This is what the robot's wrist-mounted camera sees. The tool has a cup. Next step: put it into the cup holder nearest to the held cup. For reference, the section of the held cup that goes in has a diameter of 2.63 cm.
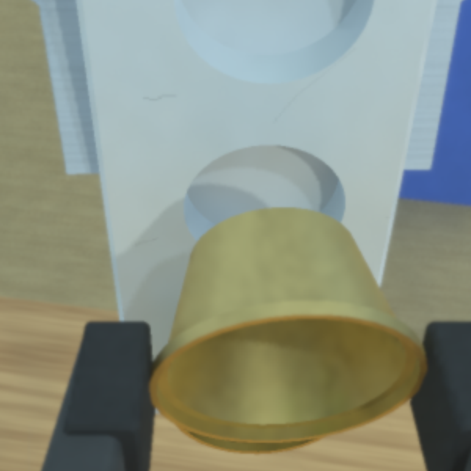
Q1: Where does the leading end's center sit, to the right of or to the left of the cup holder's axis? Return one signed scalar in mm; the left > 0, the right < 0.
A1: -1

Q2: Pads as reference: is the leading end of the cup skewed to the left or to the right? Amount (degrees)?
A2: left, 3.3 degrees

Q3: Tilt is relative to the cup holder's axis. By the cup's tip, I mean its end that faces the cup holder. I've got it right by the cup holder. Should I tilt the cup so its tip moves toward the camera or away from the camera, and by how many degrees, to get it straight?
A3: Tip away from the camera, 9.0°

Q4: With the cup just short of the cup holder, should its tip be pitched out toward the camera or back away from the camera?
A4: Back away from the camera

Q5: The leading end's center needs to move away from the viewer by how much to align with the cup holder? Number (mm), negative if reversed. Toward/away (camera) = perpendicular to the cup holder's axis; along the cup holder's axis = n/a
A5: 6

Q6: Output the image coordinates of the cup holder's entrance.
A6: (264, 209)

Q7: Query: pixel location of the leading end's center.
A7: (272, 259)

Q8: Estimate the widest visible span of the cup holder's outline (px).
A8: 162 px

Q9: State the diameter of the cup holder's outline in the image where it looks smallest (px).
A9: 120 px

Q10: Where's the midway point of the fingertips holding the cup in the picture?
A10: (285, 364)

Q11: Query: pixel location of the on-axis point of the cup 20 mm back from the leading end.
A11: (286, 375)

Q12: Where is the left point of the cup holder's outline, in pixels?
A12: (184, 217)

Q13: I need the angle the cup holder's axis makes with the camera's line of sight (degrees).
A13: 42.2 degrees

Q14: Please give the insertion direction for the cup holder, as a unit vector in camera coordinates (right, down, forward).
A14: [-0.02, -0.66, 0.75]

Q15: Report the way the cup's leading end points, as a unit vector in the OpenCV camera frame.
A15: [-0.06, -0.77, 0.64]

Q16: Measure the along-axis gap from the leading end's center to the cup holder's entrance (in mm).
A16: 19 mm

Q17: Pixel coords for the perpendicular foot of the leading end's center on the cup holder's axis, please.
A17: (271, 287)

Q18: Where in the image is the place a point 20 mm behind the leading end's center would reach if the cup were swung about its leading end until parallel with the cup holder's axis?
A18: (282, 363)

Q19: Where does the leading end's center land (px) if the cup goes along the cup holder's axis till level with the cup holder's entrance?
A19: (265, 182)
